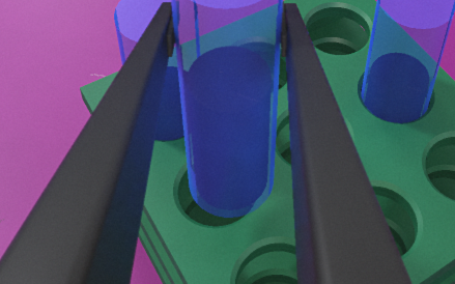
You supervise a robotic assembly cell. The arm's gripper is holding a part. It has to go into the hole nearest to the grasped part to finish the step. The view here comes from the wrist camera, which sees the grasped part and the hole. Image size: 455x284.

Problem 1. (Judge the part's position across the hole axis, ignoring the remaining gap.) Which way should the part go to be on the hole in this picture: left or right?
left

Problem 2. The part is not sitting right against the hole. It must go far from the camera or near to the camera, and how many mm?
Far from the camera, by 9 mm.

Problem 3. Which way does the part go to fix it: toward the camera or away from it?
Away from the camera, 9 mm.

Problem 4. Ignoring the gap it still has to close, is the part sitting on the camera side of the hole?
Yes
